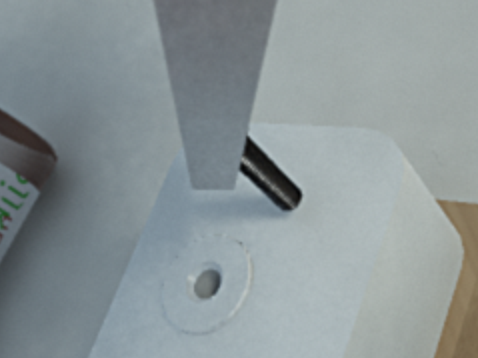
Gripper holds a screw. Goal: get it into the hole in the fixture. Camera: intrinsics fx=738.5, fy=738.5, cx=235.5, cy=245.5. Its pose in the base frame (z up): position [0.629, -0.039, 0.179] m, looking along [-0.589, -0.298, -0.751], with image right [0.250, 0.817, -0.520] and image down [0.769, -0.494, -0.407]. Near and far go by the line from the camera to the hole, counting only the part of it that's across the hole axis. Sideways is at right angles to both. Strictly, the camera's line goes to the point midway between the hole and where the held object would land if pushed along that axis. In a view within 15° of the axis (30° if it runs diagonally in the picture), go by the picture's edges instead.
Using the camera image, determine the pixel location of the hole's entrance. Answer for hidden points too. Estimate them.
(204, 281)

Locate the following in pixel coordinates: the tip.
(290, 199)

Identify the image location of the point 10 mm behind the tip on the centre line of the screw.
(267, 176)

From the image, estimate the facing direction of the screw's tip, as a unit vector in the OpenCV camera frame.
[0.51, 0.40, 0.76]

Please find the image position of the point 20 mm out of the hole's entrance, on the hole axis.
(146, 243)

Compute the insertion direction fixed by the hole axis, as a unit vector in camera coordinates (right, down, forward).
[0.52, 0.41, 0.75]

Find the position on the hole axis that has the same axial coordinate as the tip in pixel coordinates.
(200, 279)

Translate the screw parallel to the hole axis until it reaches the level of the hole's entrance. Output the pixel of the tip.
(293, 202)

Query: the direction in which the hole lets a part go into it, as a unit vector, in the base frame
[0.00, 0.00, -1.00]

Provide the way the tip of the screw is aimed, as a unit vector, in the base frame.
[-0.01, -0.01, -1.00]

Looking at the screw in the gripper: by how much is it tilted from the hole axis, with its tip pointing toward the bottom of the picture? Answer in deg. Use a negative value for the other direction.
0

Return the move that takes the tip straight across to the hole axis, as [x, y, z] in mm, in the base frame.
[5.7, -24.7, 0.0]

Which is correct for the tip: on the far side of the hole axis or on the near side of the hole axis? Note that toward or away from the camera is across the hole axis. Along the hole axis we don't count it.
Near side

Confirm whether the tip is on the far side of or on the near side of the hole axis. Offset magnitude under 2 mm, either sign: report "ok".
Near side

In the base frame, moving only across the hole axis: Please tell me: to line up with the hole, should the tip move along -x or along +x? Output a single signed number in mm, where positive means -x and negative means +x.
-6
